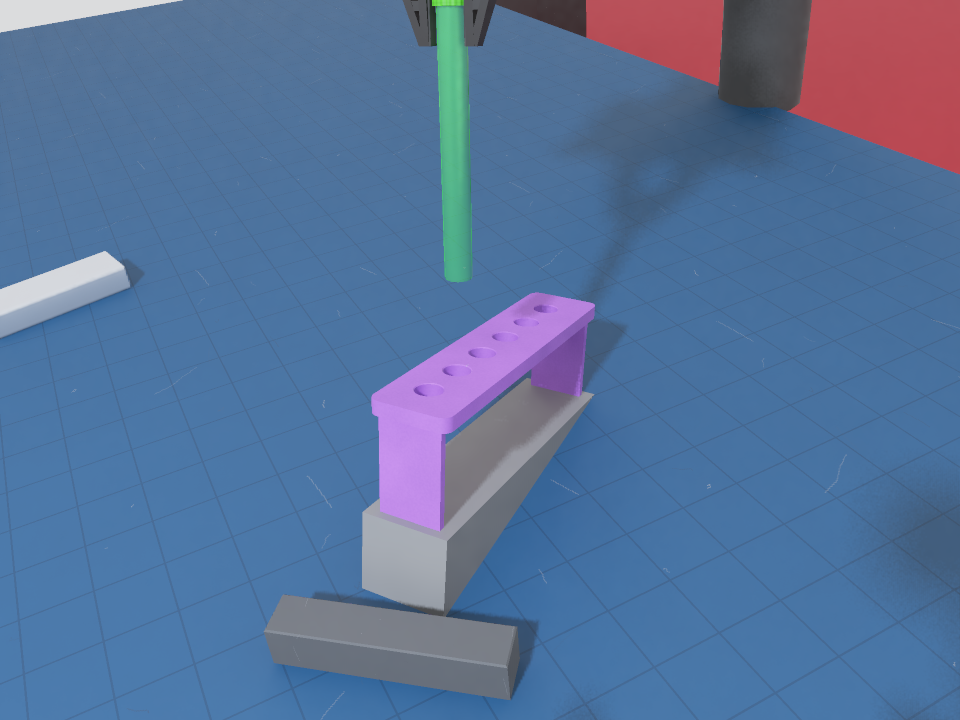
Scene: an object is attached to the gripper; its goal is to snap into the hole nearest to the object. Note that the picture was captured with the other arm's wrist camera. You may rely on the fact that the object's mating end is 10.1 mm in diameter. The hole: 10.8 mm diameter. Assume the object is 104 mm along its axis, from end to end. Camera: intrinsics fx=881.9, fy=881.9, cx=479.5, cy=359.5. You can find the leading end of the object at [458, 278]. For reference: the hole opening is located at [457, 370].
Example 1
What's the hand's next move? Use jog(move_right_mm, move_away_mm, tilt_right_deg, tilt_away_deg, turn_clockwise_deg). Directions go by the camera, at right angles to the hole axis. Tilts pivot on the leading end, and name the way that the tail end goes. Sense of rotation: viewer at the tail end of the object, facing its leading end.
jog(0.2, 0.3, 3, -2, 0)
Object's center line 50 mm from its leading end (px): [455, 137]
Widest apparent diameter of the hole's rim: 28 px
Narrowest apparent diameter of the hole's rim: 11 px
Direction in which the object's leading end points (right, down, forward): [0.02, 0.93, 0.37]
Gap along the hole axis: 36.3 mm
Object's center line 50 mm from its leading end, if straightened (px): [462, 138]
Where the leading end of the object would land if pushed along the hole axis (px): [456, 370]
